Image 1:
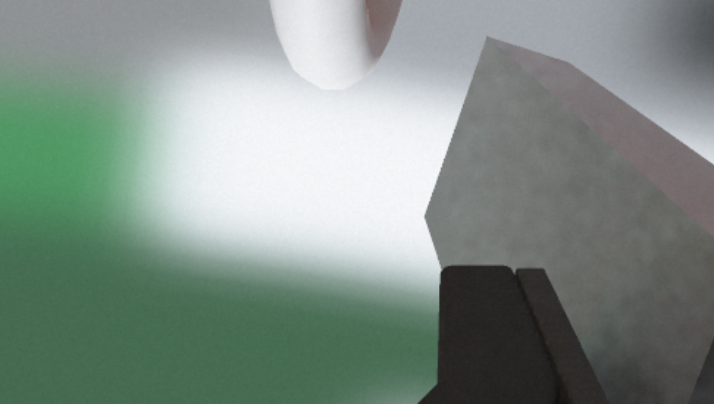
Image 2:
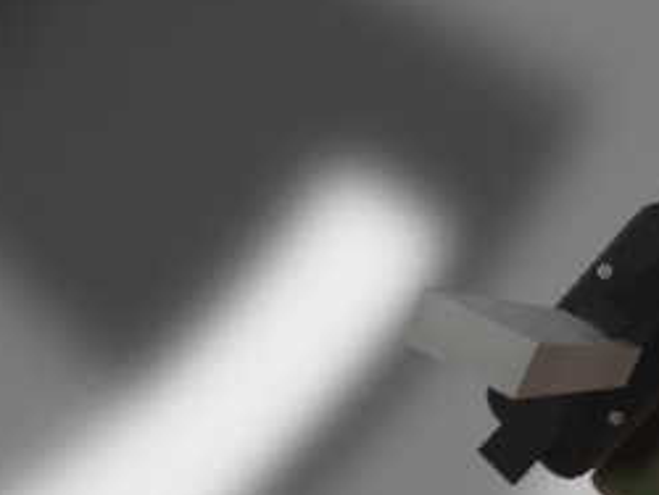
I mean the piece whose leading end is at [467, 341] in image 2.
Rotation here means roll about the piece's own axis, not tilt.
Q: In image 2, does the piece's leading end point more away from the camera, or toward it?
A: Toward
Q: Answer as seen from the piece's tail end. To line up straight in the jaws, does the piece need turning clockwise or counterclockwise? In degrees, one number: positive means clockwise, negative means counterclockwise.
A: -18
